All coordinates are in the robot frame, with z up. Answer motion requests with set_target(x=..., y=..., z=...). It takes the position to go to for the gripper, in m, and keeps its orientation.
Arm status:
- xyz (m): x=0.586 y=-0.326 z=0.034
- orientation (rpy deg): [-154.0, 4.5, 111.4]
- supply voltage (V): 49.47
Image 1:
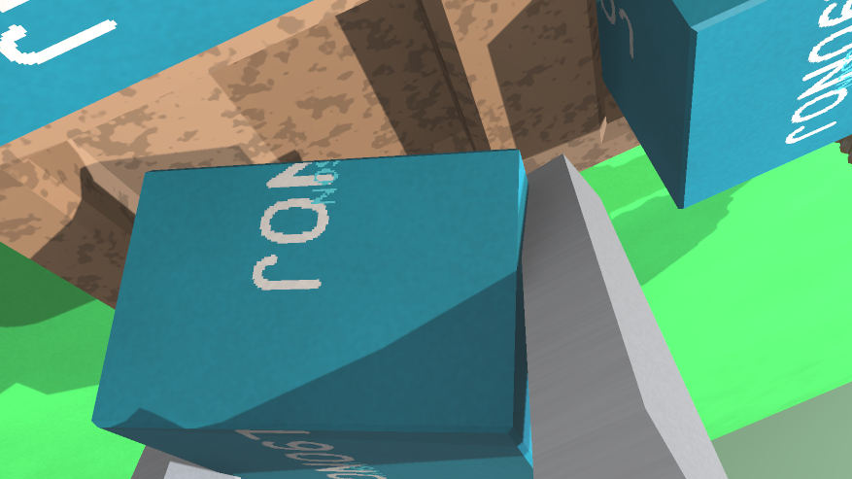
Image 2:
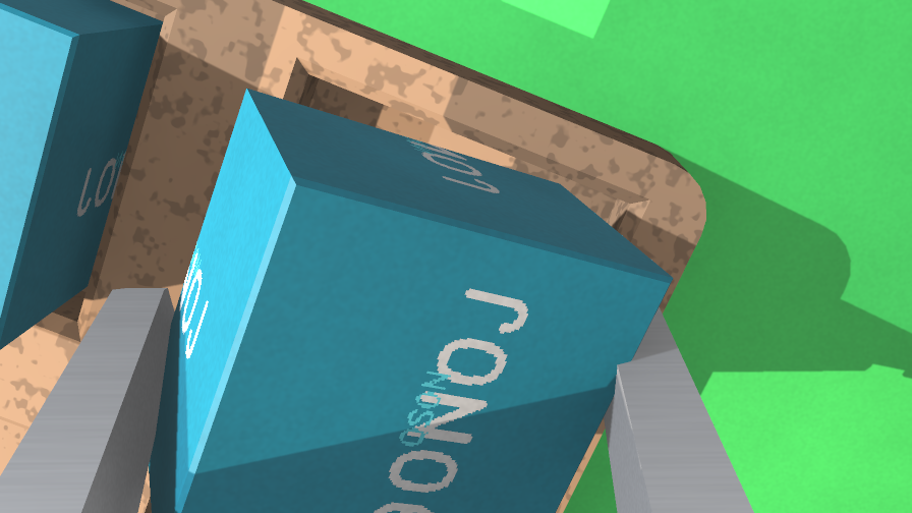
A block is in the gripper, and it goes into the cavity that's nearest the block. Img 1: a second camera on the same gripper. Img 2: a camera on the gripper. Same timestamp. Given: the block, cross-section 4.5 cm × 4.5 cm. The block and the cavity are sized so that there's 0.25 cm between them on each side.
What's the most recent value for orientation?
[-154.0, 4.5, 111.4]
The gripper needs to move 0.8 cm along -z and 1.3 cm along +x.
set_target(x=0.599, y=-0.326, z=0.026)
